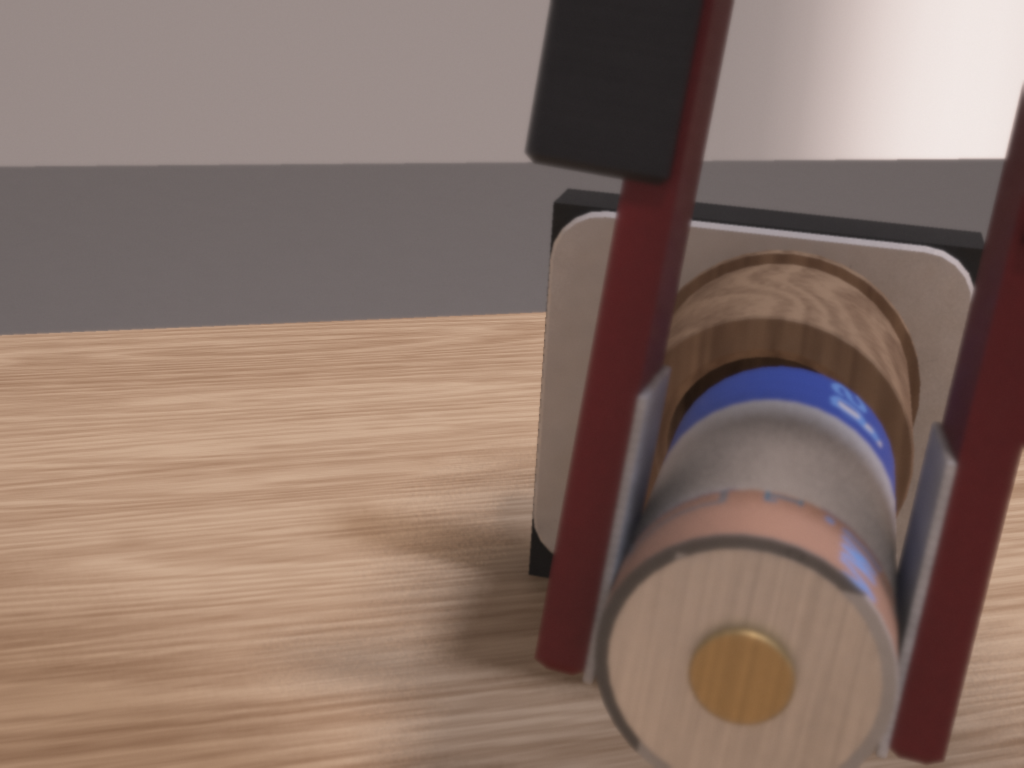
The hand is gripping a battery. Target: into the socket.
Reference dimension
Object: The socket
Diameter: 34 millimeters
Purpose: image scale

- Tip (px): (780, 471)
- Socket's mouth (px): (764, 454)
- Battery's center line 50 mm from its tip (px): (750, 627)
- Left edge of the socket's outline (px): (666, 436)
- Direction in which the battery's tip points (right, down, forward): [0.24, -0.31, 0.92]
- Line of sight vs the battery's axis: 22°
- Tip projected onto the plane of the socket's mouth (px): (791, 403)
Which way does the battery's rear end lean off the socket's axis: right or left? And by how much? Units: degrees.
Left, 1°
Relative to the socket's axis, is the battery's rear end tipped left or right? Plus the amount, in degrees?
Left, 1°
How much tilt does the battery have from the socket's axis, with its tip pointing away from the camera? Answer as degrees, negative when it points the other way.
1
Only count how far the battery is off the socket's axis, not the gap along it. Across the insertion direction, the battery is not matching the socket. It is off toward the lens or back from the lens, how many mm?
Toward the lens, 10.0 mm.
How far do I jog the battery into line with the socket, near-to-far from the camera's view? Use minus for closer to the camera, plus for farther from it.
+10.0 mm
